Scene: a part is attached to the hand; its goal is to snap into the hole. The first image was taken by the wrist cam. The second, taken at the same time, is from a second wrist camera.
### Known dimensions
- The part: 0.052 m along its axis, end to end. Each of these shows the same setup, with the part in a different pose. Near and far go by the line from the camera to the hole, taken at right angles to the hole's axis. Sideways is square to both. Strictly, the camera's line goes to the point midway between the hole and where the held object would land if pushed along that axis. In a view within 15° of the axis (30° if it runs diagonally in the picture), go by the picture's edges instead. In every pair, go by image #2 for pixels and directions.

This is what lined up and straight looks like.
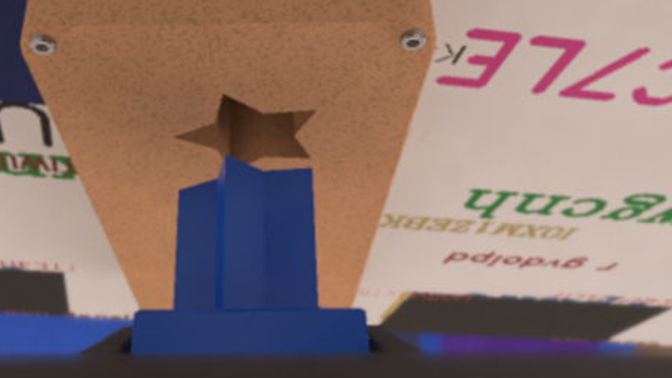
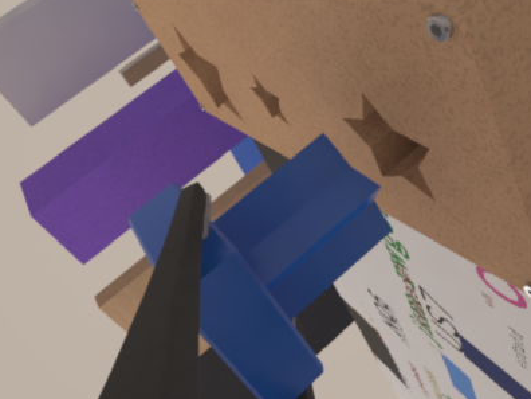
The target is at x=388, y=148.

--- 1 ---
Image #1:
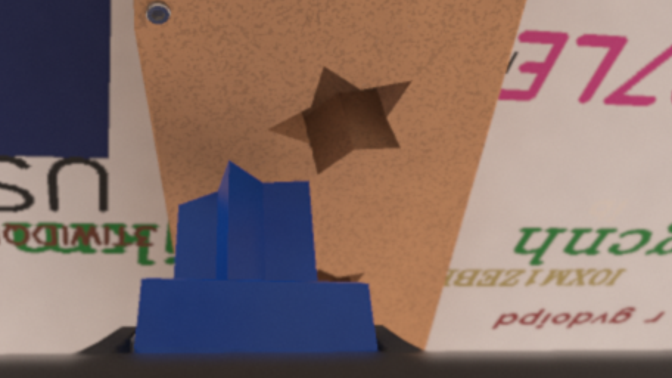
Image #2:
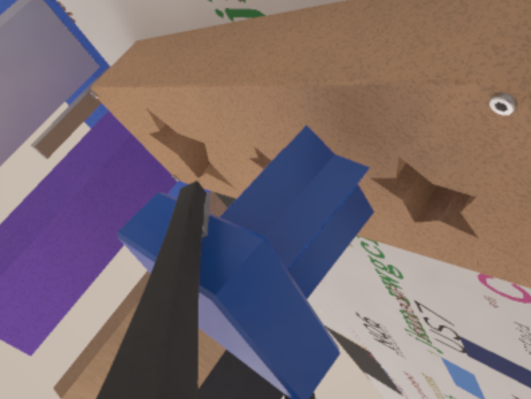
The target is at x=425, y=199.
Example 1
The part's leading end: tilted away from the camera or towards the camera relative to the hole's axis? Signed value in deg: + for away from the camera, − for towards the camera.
4
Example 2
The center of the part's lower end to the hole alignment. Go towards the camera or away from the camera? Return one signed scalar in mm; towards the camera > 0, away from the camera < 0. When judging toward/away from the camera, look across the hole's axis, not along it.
-9.4
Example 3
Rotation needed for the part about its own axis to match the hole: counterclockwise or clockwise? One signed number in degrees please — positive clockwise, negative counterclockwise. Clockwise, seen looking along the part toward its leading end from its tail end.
-5

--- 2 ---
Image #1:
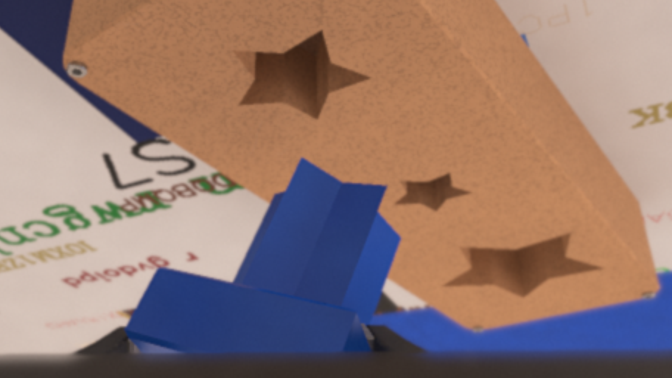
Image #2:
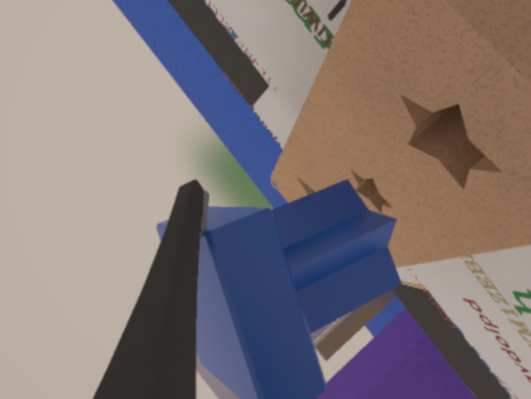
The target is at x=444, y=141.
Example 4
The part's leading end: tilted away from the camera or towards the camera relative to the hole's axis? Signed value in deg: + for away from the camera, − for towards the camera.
17
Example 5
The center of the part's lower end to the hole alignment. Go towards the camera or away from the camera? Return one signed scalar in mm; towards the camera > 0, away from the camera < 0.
9.4
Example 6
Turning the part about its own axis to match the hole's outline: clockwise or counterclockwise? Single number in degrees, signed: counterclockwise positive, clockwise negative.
19

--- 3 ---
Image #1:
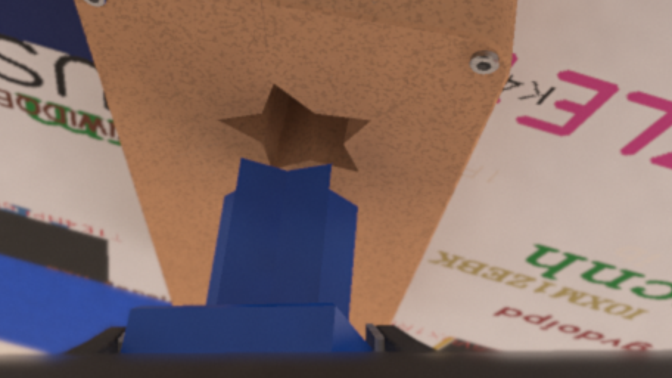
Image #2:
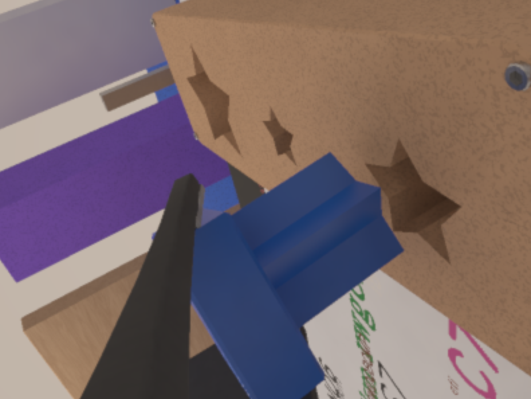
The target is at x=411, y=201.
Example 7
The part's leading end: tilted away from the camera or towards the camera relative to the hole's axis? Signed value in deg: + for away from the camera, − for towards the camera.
-3
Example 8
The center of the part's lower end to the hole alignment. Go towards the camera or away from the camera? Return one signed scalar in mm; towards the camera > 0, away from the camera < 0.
7.8
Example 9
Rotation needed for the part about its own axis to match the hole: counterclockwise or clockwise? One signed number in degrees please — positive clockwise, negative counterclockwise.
23
